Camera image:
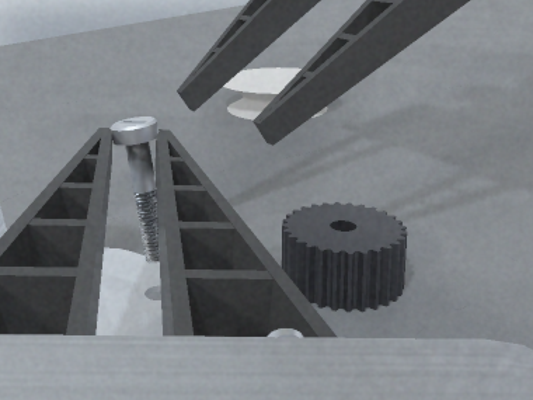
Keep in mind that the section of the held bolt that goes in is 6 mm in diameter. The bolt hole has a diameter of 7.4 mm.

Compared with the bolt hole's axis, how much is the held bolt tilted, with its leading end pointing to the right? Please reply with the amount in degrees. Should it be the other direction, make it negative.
7

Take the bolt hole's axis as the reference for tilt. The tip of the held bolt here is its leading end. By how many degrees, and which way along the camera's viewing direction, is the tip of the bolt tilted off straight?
4° toward the camera

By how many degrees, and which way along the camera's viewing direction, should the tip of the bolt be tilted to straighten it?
4° away from the camera

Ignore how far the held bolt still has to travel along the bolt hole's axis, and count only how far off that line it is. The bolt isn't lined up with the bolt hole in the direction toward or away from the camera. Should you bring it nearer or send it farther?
Farther

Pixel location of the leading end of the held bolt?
(157, 258)

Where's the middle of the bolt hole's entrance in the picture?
(158, 292)

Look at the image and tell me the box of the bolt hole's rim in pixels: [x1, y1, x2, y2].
[144, 285, 173, 300]

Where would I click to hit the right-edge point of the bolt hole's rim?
(173, 292)

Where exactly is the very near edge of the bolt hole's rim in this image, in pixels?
(159, 300)

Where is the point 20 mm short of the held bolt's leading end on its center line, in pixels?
(144, 183)

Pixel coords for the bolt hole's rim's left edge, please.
(144, 293)

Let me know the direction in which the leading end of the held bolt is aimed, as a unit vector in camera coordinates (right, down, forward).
[0.16, 0.96, 0.21]

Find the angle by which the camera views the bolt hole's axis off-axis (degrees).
60°

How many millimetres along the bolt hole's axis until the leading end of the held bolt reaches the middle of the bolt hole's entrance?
10 mm

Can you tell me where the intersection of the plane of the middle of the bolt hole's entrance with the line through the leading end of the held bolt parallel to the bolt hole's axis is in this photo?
(159, 295)

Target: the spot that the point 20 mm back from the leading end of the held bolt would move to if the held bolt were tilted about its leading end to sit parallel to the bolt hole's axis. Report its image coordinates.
(153, 184)
